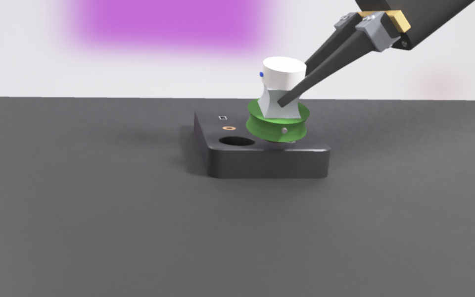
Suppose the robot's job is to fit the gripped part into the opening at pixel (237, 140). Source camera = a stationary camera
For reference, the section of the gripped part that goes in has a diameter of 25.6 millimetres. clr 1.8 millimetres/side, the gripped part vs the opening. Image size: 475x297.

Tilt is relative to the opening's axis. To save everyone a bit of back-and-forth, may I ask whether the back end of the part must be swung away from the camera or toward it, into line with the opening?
Away
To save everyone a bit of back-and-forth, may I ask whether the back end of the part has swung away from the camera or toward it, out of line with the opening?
Toward
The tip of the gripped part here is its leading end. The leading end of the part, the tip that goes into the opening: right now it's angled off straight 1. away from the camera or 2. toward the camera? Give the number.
1
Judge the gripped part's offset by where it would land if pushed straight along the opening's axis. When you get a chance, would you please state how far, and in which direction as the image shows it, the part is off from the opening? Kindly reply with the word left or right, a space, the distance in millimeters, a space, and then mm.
right 29.8 mm
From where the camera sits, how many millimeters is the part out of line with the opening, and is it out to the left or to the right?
29.8 mm, to the right
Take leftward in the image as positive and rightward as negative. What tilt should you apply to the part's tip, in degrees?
-2°
